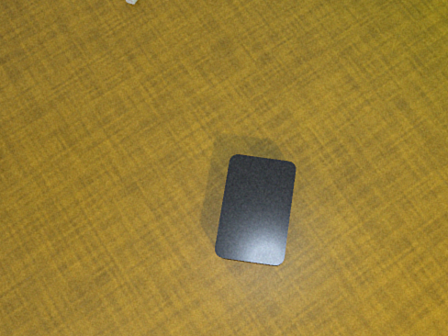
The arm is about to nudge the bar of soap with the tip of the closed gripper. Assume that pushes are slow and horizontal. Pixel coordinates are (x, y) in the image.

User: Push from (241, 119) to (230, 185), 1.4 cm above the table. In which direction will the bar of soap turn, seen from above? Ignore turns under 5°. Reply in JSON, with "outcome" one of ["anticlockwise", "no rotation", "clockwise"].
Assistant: {"outcome": "anticlockwise"}
